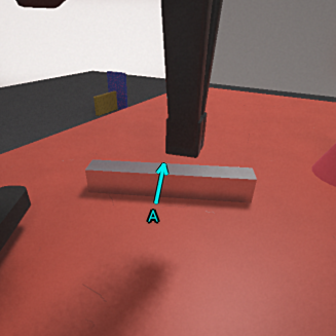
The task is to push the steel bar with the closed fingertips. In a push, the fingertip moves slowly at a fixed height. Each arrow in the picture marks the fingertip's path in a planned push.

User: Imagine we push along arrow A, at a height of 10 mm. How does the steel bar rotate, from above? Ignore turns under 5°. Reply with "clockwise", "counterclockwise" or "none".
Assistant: clockwise
